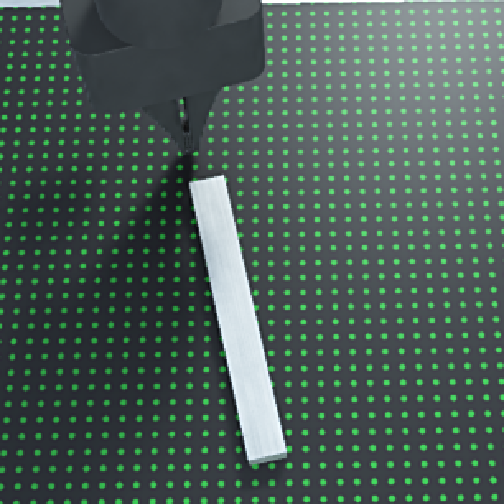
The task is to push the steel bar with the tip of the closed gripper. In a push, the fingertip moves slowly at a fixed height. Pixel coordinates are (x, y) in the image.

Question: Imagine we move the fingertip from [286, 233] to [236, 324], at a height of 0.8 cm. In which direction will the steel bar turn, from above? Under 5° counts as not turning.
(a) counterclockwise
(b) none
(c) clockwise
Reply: b
